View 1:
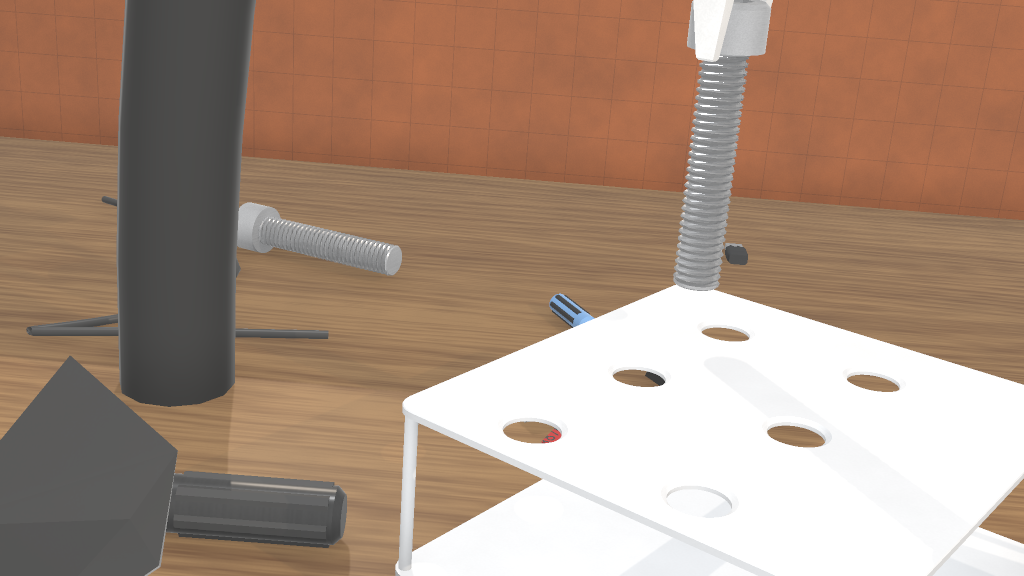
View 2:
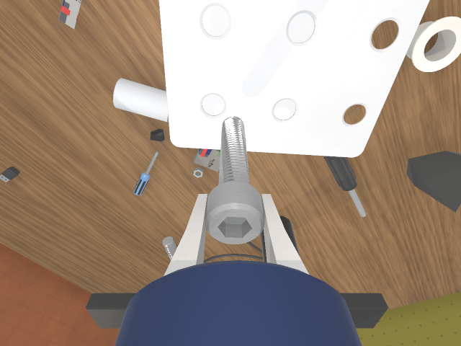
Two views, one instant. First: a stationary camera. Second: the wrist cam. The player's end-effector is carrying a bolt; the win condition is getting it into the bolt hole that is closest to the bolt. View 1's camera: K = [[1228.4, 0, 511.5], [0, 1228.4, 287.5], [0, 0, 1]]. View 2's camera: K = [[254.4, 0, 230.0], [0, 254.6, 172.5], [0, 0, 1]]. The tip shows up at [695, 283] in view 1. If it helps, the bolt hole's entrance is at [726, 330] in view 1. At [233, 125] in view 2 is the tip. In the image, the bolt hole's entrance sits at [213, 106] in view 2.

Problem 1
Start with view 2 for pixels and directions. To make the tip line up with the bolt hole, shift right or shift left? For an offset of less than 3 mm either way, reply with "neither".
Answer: left

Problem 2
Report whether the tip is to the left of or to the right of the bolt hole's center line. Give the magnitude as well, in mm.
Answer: 19.4 mm right

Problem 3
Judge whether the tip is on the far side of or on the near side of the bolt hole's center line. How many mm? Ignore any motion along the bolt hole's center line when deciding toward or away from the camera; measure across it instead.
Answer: 7.2 mm to the far side

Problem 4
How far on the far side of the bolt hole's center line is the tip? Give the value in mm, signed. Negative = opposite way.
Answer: 7.2
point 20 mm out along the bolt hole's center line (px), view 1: [731, 287]
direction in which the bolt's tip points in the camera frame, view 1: [-0.07, 0.94, 0.34]
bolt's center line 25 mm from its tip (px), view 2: [233, 139]
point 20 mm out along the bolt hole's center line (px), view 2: [211, 114]
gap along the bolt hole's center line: 24.5 mm
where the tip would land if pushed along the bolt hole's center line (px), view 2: [232, 114]
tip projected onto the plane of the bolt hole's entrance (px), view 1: [688, 336]
